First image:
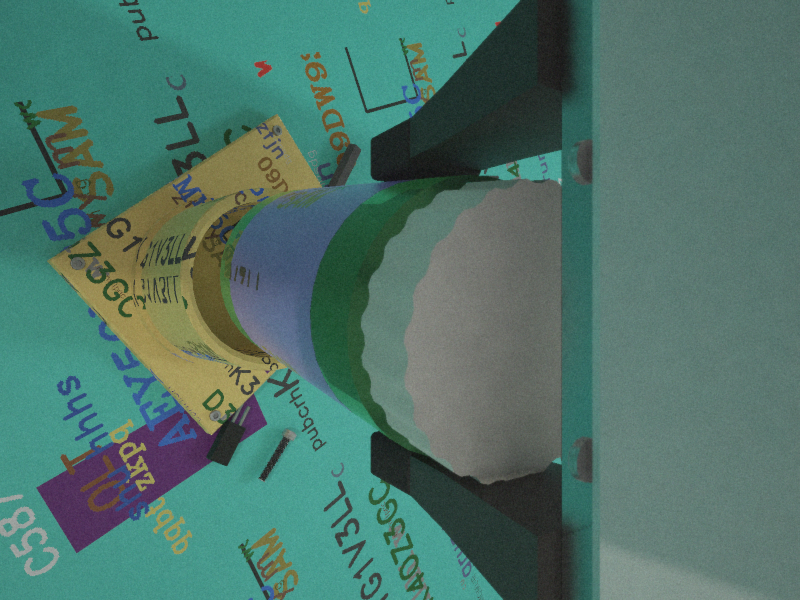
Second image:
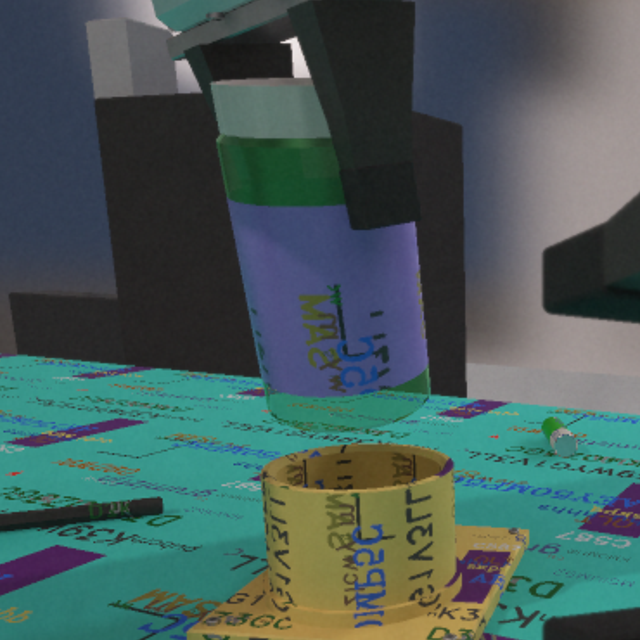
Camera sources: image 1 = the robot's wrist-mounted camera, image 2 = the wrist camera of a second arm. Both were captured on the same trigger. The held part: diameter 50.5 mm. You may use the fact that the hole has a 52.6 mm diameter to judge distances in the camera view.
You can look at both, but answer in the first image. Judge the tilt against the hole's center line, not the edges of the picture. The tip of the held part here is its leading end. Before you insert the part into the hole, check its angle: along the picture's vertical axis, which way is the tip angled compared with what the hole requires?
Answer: Up
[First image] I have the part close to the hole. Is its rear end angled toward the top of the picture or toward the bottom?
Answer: Bottom
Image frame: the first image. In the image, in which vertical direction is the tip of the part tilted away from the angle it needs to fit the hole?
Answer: Up
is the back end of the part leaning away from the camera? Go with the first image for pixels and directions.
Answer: no
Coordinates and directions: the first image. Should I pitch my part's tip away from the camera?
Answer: No.
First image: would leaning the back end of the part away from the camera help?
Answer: yes
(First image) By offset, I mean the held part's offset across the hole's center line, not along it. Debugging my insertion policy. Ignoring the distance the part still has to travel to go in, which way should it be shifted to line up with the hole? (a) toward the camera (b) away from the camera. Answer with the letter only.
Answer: b
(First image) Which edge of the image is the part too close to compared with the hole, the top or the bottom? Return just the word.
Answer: top
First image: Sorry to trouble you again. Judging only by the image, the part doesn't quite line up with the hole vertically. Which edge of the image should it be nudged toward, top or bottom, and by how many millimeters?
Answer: Bottom, 0.9 mm
